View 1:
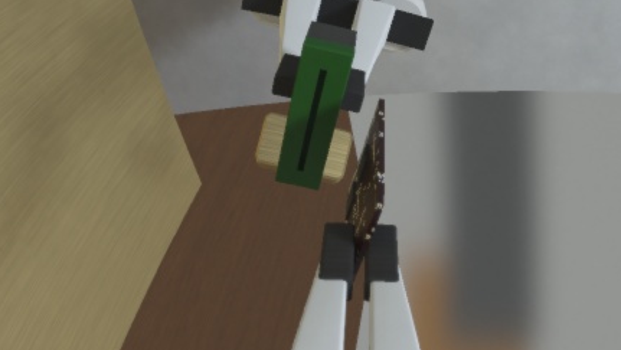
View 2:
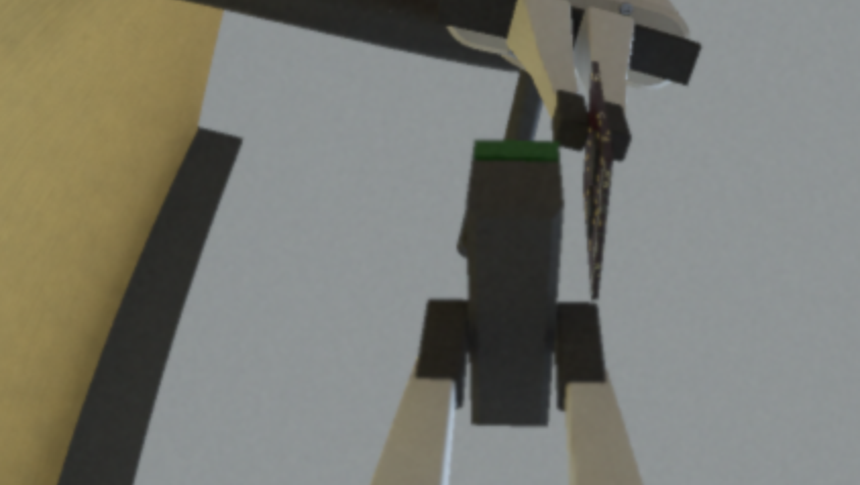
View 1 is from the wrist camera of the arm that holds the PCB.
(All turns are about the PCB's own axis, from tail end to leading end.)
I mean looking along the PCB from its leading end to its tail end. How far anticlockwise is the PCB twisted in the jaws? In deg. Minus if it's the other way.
13
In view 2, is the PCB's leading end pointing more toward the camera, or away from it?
toward
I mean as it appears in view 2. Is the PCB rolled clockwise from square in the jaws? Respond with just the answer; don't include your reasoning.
no
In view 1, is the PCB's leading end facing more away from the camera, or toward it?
away
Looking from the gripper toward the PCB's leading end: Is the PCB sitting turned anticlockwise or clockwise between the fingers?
clockwise
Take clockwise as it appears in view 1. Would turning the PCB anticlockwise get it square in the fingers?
yes
